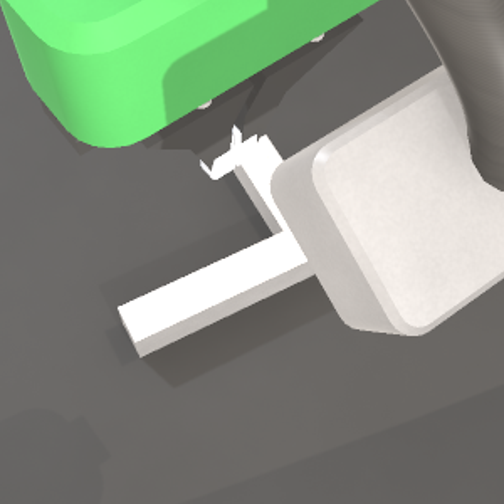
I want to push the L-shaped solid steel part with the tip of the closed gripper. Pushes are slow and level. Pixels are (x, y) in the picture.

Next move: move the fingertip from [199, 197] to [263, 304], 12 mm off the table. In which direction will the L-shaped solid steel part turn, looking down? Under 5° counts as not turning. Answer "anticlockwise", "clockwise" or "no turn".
anticlockwise

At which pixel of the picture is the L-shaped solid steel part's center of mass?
[246, 251]
